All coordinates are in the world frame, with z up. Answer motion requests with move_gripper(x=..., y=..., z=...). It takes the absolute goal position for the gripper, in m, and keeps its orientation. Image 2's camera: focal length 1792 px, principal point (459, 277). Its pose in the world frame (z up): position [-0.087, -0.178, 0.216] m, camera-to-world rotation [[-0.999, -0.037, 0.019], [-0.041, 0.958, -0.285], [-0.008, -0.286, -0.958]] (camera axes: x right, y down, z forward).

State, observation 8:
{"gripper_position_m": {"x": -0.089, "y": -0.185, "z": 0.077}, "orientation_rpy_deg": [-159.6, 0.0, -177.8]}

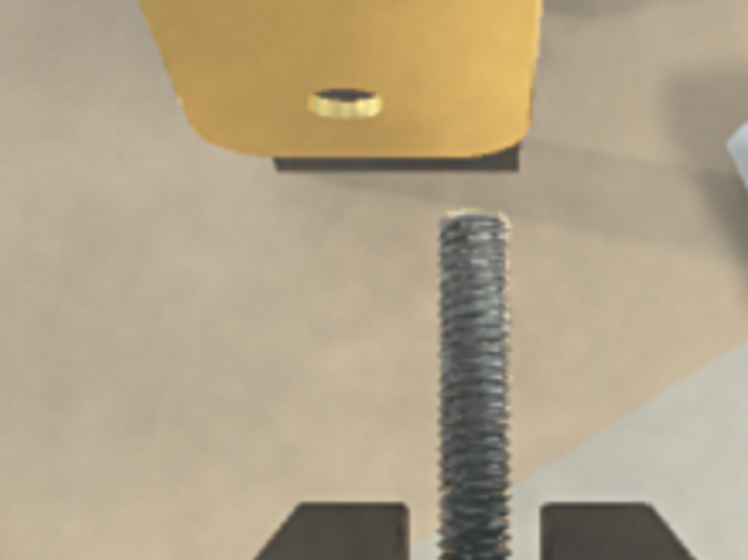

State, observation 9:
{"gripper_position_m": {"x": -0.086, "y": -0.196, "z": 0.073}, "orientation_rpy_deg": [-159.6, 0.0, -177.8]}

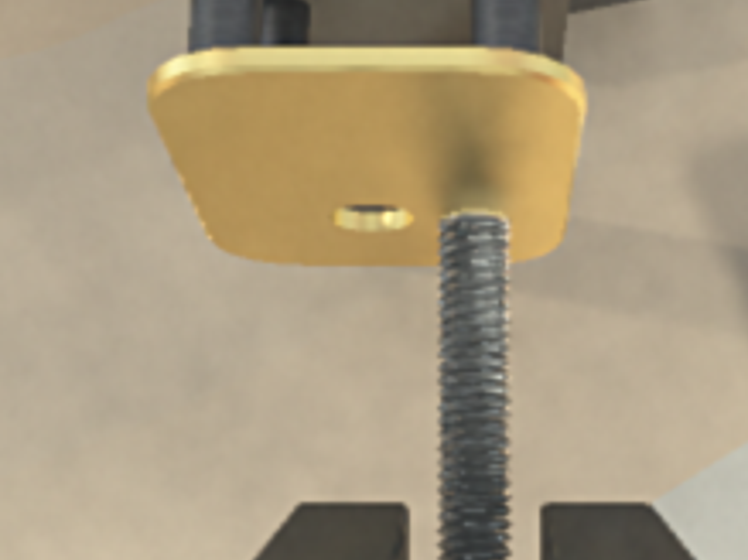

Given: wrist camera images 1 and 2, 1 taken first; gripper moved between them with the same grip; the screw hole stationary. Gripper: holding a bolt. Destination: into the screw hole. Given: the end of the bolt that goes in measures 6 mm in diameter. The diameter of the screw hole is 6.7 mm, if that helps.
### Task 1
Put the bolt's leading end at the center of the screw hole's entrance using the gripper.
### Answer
move_gripper(x=-0.078, y=-0.196, z=0.073)
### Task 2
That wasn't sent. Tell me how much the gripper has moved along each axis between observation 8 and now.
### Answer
{"x": 0.003, "y": -0.011, "z": -0.004}
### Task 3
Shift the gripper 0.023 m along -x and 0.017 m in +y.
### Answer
move_gripper(x=-0.109, y=-0.179, z=0.073)
